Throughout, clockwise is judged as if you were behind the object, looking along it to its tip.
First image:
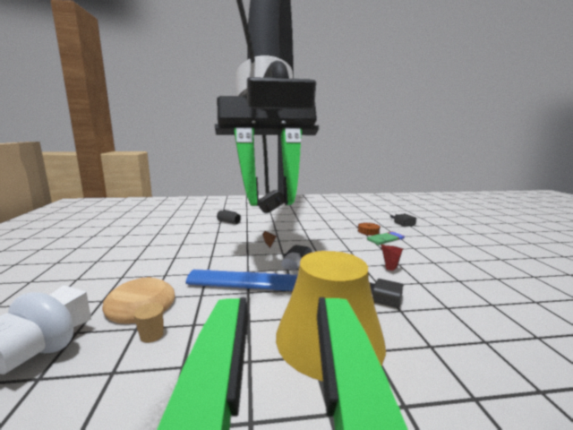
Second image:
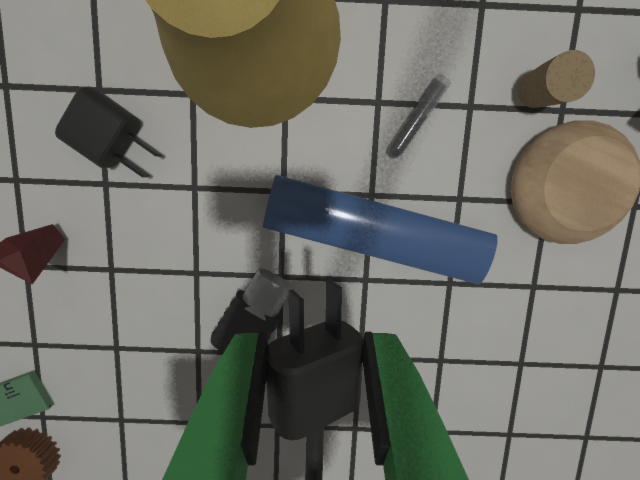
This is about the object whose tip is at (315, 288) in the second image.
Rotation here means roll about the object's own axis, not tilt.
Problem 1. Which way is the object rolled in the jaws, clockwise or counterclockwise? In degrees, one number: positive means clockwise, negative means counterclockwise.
31
